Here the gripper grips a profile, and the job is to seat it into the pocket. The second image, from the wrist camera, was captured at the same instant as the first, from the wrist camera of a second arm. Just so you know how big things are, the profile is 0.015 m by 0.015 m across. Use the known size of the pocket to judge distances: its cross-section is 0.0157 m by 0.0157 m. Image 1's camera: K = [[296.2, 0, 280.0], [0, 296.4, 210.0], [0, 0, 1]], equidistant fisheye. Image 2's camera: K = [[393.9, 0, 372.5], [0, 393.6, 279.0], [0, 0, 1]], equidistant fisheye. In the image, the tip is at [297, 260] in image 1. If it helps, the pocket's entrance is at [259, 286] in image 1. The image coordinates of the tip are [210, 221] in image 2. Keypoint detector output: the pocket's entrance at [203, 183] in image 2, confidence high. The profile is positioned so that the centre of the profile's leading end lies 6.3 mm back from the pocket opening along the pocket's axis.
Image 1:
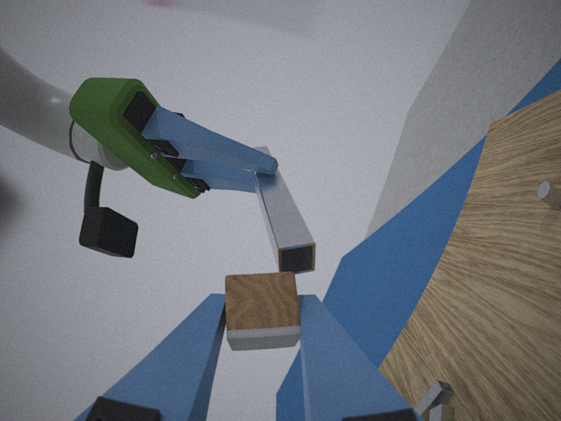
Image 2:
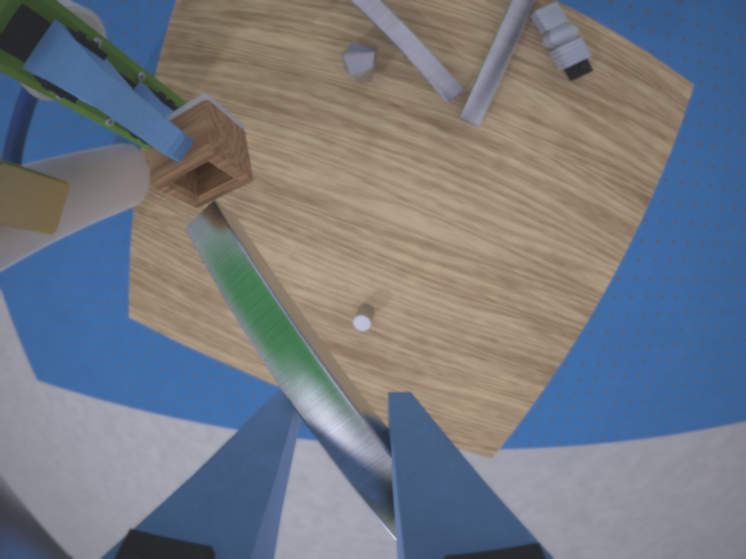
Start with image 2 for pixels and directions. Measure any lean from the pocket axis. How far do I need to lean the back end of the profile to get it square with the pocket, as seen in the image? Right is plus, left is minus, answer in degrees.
-17°

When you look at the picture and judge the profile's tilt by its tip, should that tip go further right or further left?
The tip should go further right.

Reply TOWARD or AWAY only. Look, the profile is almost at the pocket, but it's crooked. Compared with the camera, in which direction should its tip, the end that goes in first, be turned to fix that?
TOWARD

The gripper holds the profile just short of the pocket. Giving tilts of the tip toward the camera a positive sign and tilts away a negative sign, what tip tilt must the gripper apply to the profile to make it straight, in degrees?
+17°

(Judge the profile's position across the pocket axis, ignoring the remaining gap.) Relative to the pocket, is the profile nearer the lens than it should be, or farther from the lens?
Farther

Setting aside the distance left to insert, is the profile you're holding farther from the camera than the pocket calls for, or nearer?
Farther

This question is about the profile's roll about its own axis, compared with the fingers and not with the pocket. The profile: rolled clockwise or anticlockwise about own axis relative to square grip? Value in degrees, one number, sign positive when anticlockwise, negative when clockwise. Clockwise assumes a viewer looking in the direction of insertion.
18

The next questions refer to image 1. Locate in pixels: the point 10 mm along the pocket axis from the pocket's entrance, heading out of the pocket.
[257, 264]

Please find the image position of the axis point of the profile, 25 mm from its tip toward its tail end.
[284, 226]

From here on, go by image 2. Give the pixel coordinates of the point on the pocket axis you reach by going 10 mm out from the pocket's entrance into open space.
[206, 209]

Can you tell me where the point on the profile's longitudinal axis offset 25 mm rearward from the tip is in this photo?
[240, 271]

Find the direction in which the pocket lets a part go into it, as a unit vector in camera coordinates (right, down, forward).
[-0.27, -0.94, 0.20]

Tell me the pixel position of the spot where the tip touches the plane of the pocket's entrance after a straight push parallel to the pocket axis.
[208, 206]

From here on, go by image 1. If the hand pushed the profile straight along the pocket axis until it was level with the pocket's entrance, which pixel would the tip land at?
[299, 274]

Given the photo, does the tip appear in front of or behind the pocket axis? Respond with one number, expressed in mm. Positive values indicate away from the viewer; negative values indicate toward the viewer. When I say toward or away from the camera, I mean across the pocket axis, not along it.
-7
